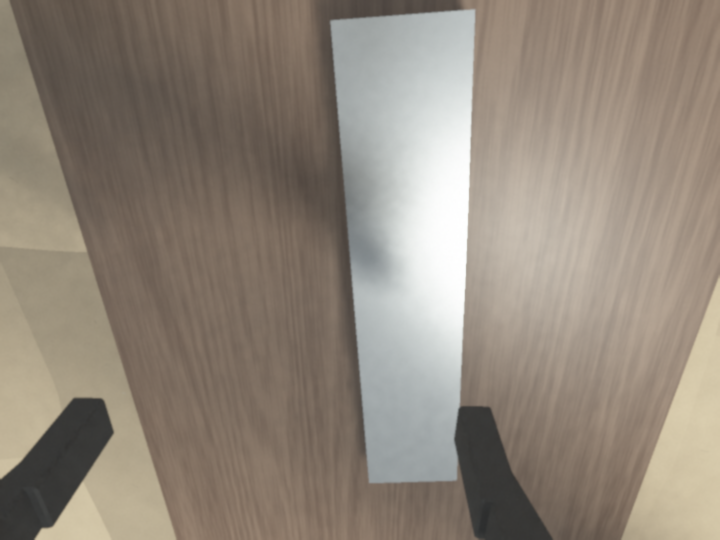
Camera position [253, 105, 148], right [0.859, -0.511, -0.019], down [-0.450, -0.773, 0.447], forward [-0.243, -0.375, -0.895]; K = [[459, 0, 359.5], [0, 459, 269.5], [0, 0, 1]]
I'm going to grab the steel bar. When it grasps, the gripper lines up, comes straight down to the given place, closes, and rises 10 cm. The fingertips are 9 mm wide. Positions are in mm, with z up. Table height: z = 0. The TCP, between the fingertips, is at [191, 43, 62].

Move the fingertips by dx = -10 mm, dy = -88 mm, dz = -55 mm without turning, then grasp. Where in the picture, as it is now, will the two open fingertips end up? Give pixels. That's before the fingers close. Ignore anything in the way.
[301, 463] and [501, 467]

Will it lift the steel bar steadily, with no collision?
No.

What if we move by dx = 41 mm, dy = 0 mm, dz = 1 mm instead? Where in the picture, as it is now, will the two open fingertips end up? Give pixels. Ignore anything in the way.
[238, 350] and [619, 358]

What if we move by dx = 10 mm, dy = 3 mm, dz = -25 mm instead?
[171, 333] and [469, 339]
